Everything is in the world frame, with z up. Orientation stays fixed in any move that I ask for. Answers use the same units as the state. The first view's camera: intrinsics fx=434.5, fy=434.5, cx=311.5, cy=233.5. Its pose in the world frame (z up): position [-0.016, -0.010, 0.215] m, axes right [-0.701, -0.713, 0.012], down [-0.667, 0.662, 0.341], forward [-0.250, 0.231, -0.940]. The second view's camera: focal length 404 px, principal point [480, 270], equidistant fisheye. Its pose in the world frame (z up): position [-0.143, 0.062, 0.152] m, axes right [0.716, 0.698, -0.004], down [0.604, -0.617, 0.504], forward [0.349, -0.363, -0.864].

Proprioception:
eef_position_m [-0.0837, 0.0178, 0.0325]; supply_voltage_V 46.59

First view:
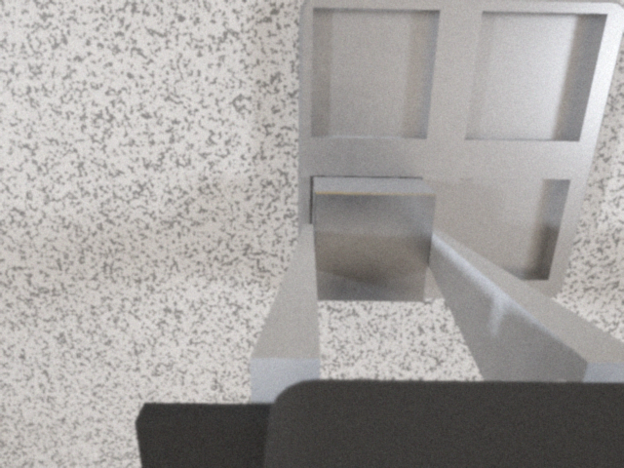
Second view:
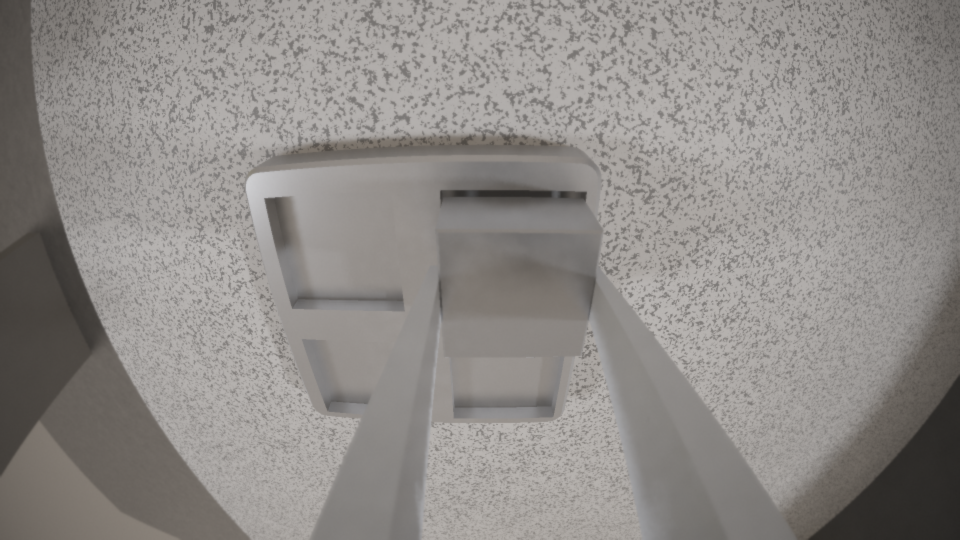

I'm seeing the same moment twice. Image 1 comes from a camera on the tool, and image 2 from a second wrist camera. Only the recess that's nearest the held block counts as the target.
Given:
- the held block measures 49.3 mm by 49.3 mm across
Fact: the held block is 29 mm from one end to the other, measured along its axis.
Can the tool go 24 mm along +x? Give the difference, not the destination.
[0.0240, 0.0000, 0.0000]

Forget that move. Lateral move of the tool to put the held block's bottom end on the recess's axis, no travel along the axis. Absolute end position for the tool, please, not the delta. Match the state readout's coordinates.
[-0.0843, 0.0185, 0.0325]
